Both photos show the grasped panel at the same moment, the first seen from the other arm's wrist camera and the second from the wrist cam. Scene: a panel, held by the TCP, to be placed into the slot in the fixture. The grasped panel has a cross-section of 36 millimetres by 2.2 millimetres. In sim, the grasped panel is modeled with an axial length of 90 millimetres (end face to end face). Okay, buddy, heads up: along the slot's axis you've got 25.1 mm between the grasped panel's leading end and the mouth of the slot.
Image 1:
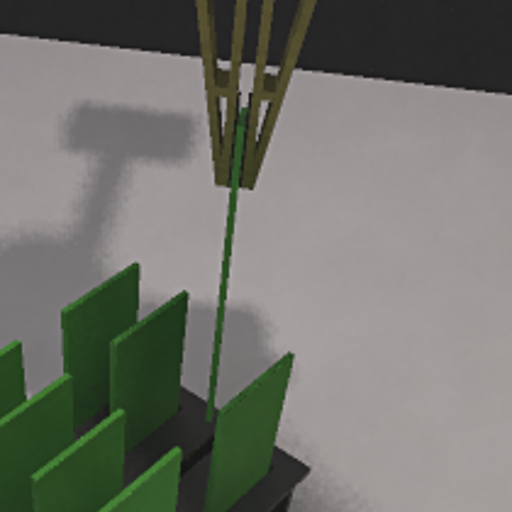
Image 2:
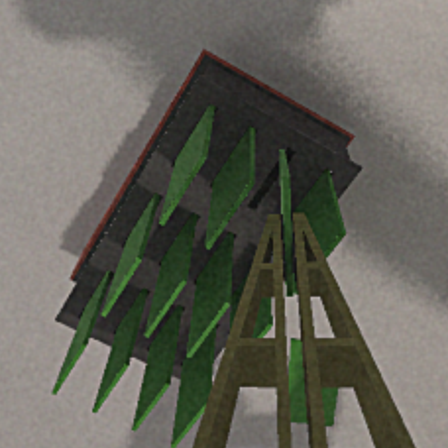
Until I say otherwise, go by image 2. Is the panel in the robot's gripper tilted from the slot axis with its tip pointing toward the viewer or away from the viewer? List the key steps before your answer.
Tip at [283, 189]
50 mm back along its center line: [285, 211]
If it were straight, that would be at [289, 253]
The difference has a component of 38.7 px toward the viewer
At about 2.33 px/mm, that's 38.7 / 2.33 = 16.6 mm
Its back end leans asin(16.6 / 50) = 19° that way, so its tip points away from the viewer
=> Away
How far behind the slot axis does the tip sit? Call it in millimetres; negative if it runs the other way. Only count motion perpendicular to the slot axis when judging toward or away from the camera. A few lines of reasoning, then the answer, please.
Image 2: tip at [283, 189], slot at [270, 179]
Image 1: tip at [211, 398], slot at [189, 461]
Let g be the gap along the axis, d the offset away from image 2's camera, and s the offset to the right in image 2
s ≈ 5.3 mm
In image 2 it looks 4.7 mm out along the axis: 0.46 g + 0.89 d - 0.02 s = 4.7
In image 1 it looks 22.4 mm out along the axis: 0.66 g - 0.75 d + 0.03 s = 22.4
Solving: g = 25.1 mm, d = -7.6 mm
=> -7.6
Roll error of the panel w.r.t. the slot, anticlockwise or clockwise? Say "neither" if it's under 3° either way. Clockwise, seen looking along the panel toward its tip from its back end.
Anticlockwise
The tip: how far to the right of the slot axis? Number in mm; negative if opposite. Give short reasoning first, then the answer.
Tip at [283, 189], slot at [270, 179]
Gap along the axis ≈ 25.1 mm
Pushed straight in, it lands at [280, 165]
Its miss has a component of 11.0 px to the right
Scale that way ≈ 2.05 px/mm
Offset = 11.0 / 2.05 = 5.4 mm
=> 5.4
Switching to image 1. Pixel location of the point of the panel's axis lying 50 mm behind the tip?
[227, 254]
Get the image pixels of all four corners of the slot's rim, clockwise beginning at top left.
[150, 488], [217, 431], [225, 436], [159, 494]
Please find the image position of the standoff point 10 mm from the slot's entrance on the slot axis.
[191, 443]
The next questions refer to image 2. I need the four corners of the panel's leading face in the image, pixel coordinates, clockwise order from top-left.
[279, 149], [284, 149], [286, 229], [281, 229]
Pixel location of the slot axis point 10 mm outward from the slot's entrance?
[271, 189]
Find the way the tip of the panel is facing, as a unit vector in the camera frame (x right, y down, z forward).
[0.10, -0.07, 0.99]
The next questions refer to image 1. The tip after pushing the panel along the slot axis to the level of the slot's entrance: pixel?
[204, 447]
